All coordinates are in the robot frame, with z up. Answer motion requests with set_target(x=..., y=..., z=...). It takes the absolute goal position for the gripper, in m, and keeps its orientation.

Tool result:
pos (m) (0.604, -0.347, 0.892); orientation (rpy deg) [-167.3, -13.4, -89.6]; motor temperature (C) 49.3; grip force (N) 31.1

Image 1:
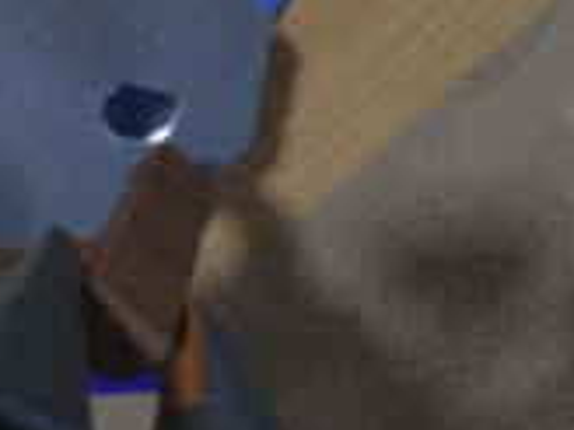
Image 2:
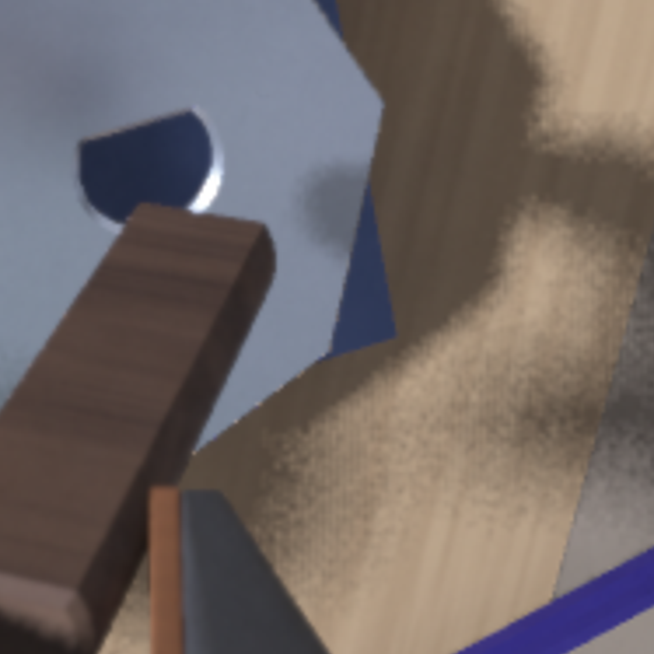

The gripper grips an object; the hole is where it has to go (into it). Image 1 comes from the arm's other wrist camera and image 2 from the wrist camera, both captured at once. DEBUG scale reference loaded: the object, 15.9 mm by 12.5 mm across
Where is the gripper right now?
(0.604, -0.347, 0.892)
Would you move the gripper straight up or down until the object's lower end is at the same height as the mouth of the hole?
set_target(x=0.604, y=-0.347, z=0.868)
